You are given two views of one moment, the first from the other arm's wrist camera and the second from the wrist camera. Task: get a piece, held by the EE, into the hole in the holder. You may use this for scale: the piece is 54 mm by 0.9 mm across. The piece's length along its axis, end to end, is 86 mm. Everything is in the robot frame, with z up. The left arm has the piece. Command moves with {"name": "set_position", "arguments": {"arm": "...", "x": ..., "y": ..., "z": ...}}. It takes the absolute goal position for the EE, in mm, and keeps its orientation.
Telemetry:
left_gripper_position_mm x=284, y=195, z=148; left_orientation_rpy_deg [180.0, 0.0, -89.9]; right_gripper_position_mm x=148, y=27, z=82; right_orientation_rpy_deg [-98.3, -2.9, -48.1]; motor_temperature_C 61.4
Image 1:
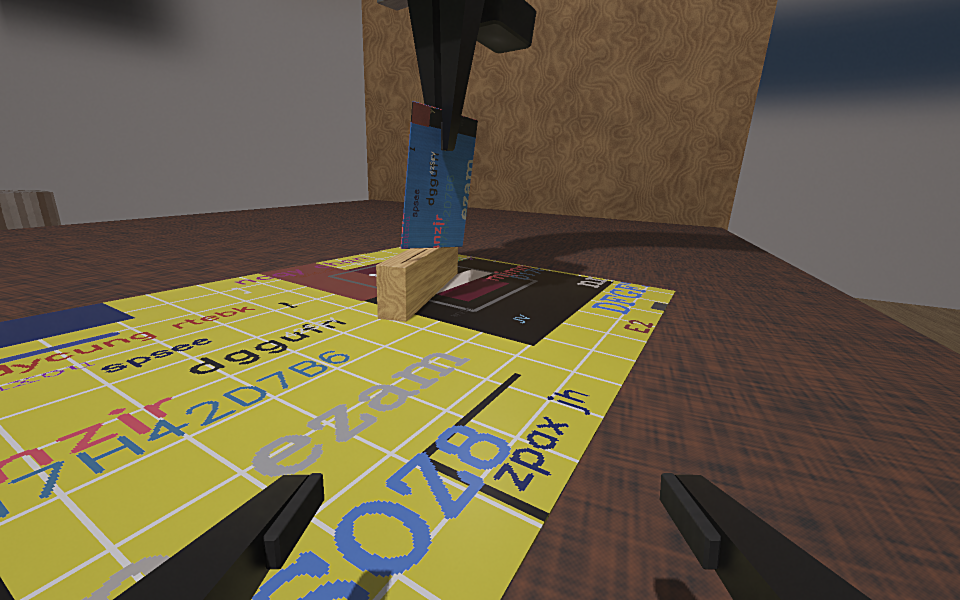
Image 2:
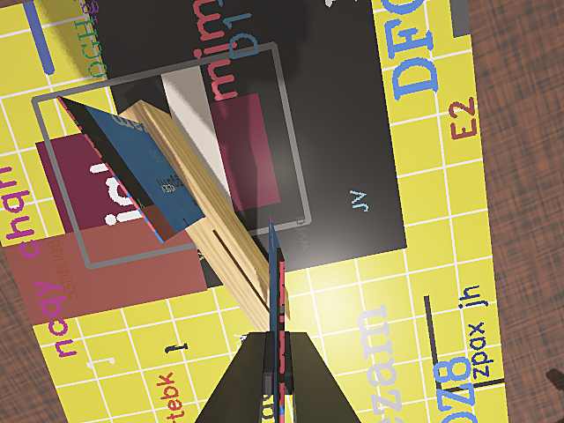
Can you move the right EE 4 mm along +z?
{"name": "set_position", "arguments": {"arm": "right", "x": 148, "y": 27, "z": 86}}
